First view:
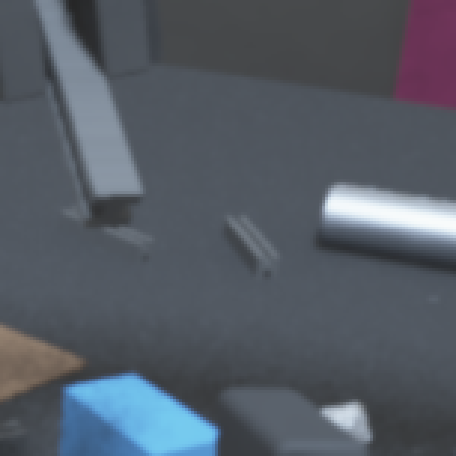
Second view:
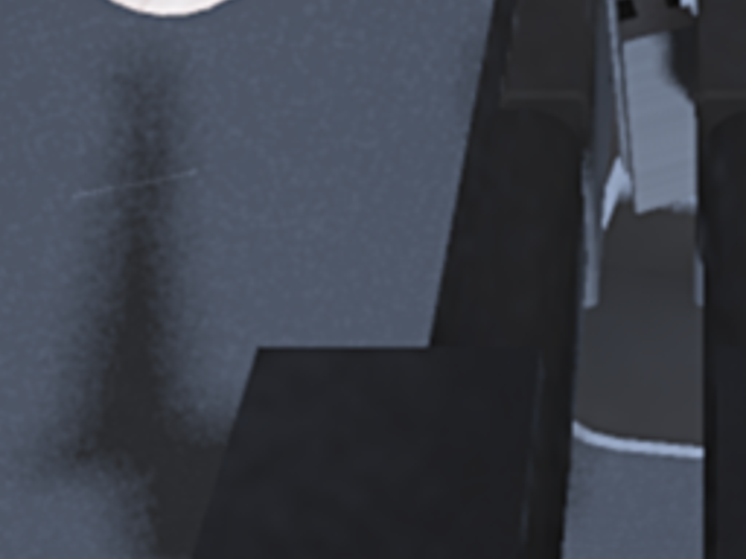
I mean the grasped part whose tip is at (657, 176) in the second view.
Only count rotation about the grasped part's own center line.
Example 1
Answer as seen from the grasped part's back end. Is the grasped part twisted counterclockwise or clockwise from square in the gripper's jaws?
Counterclockwise

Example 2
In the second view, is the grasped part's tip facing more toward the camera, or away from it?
Away
